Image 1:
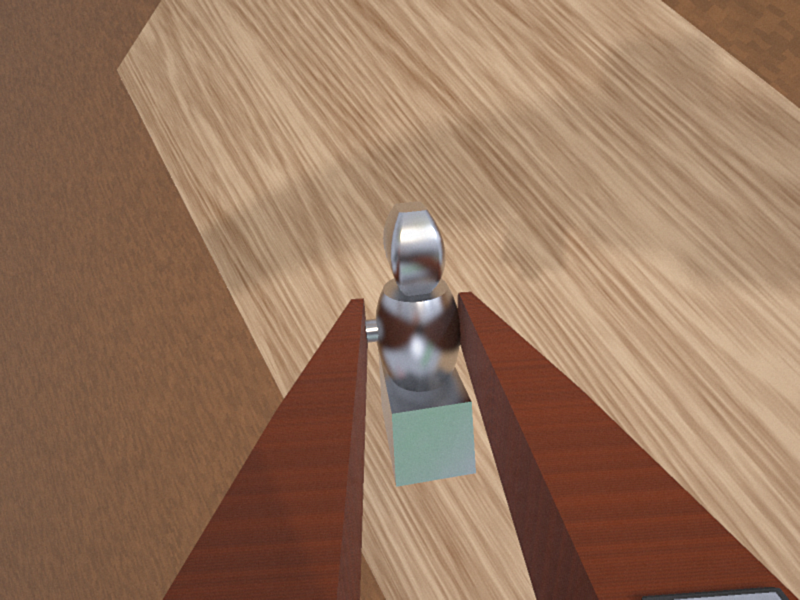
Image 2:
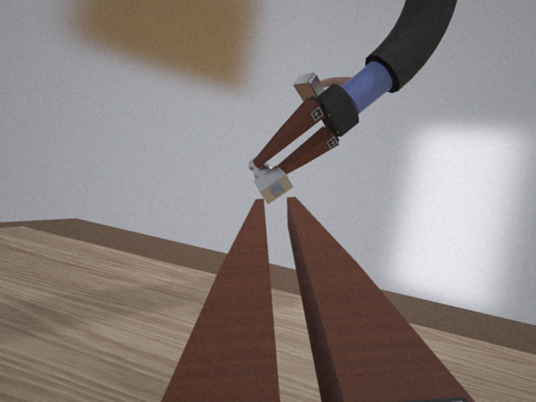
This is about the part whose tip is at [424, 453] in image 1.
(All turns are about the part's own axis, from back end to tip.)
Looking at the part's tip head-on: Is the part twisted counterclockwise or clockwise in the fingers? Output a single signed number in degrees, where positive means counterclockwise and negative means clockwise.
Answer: -6

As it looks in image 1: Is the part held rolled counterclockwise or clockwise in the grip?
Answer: counterclockwise

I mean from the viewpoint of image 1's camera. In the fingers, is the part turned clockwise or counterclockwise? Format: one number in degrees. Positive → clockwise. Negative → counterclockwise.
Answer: -6

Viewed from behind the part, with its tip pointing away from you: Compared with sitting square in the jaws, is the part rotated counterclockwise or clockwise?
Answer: counterclockwise
